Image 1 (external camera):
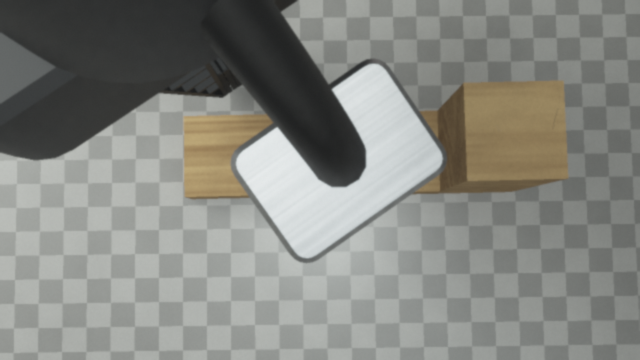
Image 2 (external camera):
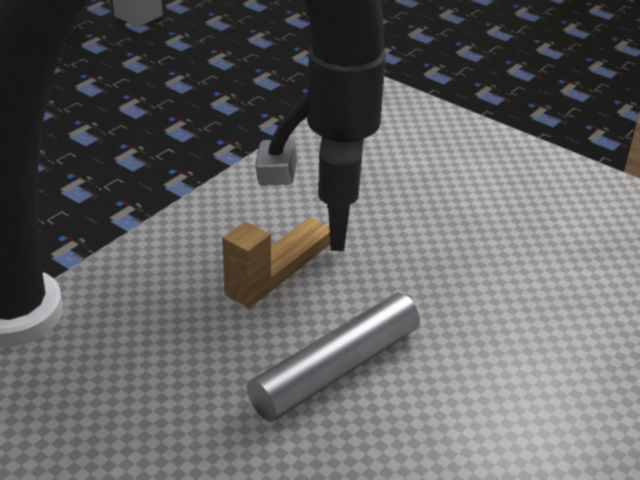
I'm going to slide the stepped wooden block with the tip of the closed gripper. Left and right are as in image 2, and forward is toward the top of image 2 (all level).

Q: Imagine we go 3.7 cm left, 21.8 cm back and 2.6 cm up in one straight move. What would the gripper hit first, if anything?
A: The steel rod
